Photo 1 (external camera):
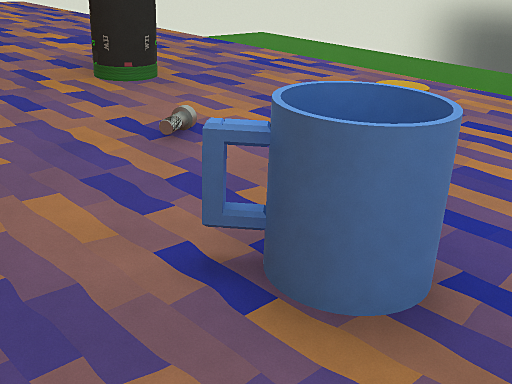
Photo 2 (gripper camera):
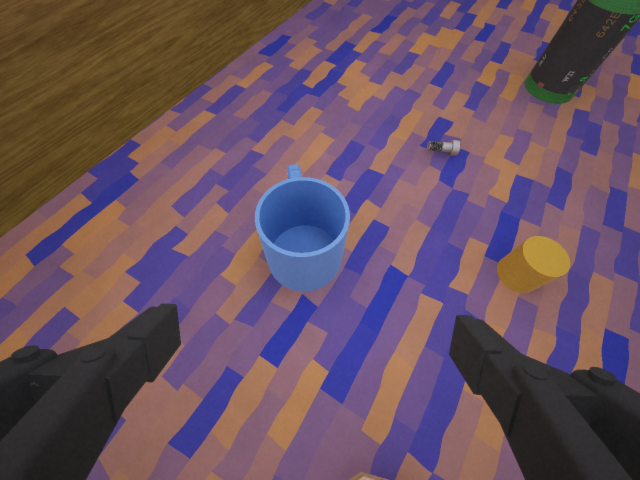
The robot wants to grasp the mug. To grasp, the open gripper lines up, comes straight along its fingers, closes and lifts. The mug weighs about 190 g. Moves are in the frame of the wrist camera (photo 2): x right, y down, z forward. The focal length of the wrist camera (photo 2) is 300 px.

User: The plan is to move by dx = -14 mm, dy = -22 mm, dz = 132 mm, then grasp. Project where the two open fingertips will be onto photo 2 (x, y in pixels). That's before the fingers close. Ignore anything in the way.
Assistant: (242, 246) and (357, 251)

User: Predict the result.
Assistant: It slips out of the fingers as they lift.

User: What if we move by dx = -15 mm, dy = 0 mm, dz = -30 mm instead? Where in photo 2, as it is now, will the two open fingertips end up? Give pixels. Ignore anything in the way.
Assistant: (46, 362) and (441, 377)

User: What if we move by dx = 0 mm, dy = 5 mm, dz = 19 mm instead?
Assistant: (202, 324) and (429, 333)
